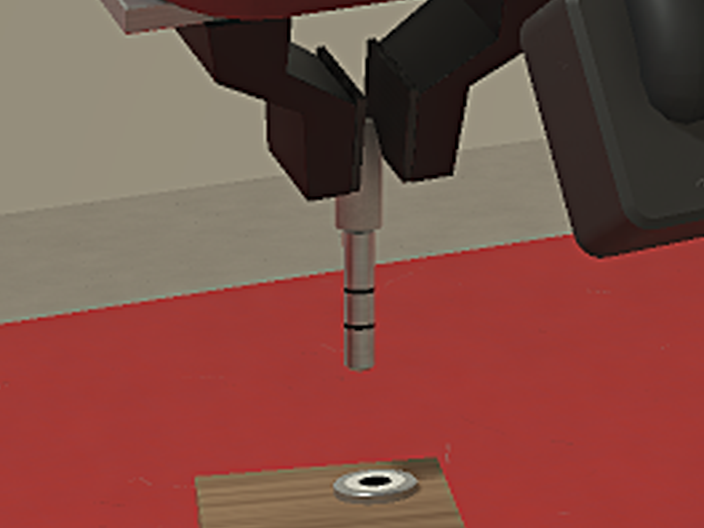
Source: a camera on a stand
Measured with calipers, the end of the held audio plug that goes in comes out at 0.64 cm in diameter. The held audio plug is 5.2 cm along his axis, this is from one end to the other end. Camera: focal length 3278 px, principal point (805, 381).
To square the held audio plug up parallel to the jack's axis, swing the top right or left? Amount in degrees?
3° left

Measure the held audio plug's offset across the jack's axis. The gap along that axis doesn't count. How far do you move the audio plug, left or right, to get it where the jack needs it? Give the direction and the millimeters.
1.8 mm right

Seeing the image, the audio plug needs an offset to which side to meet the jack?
The right

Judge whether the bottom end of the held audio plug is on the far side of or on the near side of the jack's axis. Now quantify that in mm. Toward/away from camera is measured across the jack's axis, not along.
3.6 mm to the far side

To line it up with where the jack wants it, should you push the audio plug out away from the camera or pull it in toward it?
Pull in
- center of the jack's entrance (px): (374, 481)
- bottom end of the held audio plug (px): (359, 368)
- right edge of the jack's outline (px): (391, 480)
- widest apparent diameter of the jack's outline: 33 px
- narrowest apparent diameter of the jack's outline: 10 px
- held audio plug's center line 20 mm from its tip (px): (359, 274)
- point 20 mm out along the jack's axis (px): (369, 388)
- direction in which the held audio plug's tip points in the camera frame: [-0.03, 0.97, 0.26]
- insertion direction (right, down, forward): [0.02, 0.96, 0.28]
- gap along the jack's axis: 23.4 mm
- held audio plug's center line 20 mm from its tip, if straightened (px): (354, 274)
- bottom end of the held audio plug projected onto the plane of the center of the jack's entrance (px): (365, 476)
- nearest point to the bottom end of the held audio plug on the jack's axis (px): (368, 372)
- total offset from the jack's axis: 4.0 mm
